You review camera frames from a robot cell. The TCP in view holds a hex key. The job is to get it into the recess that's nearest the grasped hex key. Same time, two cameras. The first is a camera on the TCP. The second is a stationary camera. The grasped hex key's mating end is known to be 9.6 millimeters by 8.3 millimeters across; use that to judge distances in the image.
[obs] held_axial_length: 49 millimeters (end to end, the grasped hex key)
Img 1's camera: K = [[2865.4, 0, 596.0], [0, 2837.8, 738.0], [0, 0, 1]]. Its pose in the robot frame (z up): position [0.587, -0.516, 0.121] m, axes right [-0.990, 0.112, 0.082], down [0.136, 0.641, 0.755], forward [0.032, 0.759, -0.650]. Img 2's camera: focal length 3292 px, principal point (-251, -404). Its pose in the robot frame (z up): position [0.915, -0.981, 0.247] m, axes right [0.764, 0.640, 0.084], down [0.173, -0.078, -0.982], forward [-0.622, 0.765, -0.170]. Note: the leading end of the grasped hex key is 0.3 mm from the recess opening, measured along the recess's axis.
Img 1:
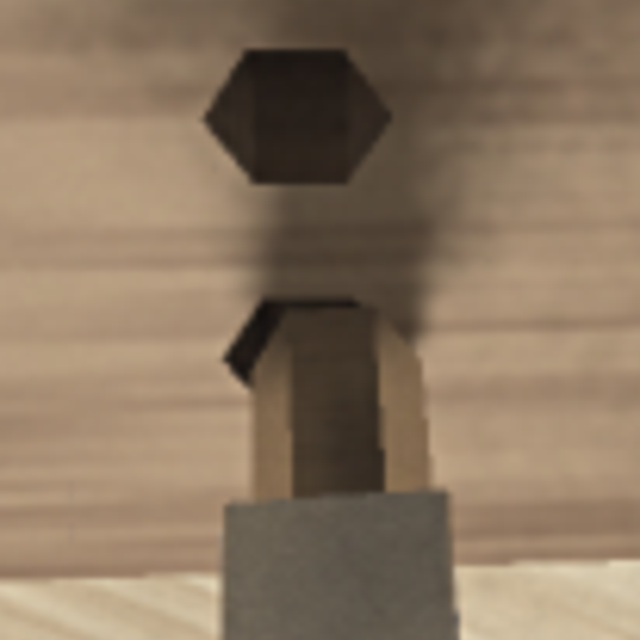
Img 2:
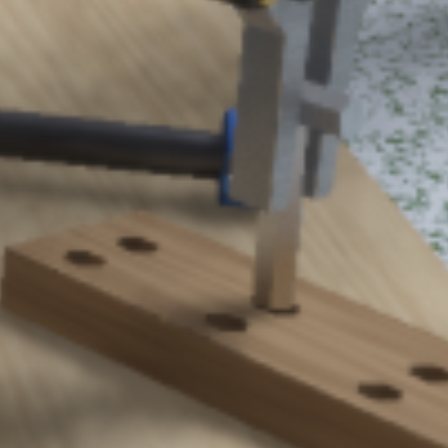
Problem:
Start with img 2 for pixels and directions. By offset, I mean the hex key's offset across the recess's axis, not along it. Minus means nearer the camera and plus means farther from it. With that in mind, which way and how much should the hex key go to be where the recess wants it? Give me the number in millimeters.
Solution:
-1 mm

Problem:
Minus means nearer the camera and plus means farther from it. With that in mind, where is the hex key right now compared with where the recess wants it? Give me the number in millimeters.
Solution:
+1 mm

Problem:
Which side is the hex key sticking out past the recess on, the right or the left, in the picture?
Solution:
left

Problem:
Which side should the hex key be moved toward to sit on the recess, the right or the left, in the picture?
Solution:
right

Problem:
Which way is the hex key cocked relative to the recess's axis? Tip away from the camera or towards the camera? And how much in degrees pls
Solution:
Away, 1 degree

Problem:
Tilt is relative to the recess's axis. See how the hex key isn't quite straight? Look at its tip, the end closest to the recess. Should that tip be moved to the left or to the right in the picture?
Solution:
Left

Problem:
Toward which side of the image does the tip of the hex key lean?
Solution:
Right
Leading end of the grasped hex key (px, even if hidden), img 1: (335, 360)
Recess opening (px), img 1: (310, 356)
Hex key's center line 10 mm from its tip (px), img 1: (342, 478)
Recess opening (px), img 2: (278, 306)
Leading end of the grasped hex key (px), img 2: (273, 303)
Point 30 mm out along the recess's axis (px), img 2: (294, 166)
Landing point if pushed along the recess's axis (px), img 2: (272, 304)
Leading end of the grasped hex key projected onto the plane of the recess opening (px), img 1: (335, 356)
